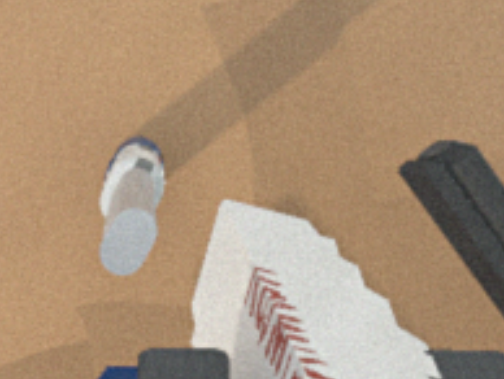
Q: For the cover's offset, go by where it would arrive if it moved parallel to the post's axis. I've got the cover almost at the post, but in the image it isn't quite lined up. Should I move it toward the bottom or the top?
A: top
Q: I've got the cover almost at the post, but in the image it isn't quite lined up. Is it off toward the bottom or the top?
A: bottom
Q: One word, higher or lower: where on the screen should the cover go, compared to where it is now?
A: higher
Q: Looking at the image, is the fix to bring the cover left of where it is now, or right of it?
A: The fix is to bring it left.
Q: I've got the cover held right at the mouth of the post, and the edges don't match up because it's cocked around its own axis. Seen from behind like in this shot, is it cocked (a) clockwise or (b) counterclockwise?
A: b
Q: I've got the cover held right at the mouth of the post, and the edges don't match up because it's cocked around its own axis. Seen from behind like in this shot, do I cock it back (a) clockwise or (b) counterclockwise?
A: a
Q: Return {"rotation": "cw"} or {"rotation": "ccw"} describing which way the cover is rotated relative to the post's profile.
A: {"rotation": "ccw"}
